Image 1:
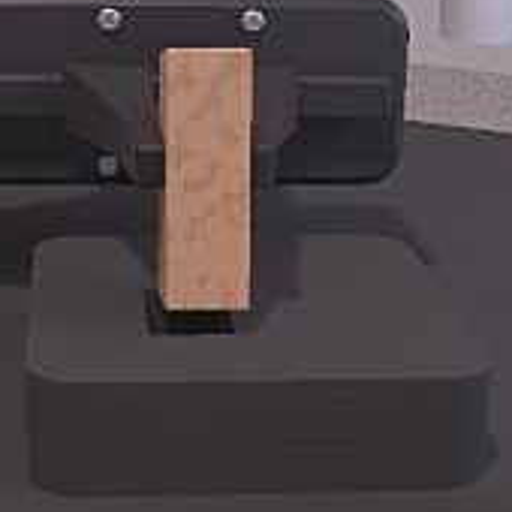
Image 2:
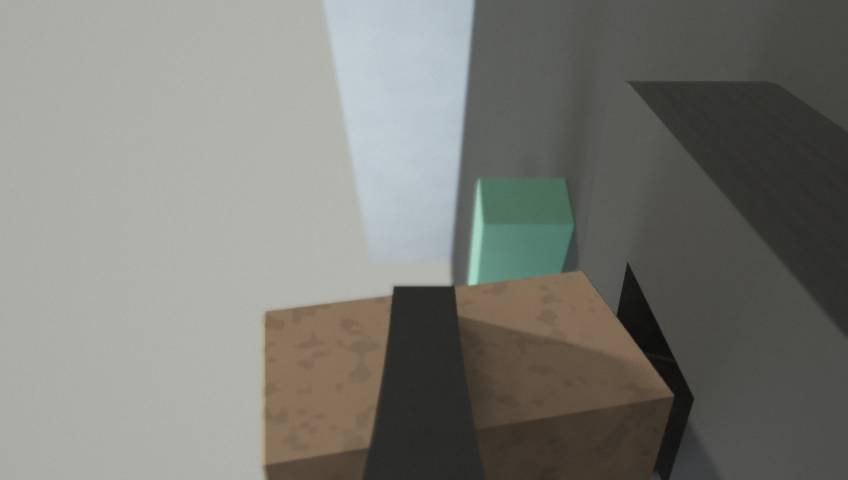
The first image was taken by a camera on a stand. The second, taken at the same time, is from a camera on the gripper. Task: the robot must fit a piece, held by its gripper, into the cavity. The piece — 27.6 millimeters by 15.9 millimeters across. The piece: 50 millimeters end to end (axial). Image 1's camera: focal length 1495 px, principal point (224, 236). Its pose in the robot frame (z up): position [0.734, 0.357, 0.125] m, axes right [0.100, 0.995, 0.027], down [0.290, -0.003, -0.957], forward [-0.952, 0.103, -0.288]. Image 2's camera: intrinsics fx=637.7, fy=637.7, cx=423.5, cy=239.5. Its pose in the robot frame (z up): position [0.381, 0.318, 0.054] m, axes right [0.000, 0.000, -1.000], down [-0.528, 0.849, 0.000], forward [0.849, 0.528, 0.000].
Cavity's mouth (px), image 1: (187, 310)
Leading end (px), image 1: (201, 301)
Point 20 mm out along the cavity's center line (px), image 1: (188, 215)
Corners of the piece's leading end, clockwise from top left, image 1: (160, 293), (231, 292), (246, 310), (168, 310)
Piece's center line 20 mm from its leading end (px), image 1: (202, 201)
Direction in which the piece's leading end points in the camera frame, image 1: [-0.01, 1.00, 0.09]
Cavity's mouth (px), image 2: (644, 366)
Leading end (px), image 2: (616, 366)
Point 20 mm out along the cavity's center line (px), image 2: (503, 366)
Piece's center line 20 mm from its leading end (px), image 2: (485, 387)
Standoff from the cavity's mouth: 2.9 mm
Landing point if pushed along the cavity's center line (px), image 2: (635, 366)
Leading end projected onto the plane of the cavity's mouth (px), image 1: (201, 314)
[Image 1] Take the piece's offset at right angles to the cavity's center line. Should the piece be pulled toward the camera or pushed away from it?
pushed
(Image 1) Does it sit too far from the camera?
No.
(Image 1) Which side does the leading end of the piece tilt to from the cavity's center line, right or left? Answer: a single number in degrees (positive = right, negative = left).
+0.9
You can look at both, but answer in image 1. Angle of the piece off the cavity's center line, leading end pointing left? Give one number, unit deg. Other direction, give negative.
-0.9
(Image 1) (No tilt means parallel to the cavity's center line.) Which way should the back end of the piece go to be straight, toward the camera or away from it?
Toward the camera, by 11.8°.
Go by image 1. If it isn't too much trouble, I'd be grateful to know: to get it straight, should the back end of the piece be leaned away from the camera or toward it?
Toward
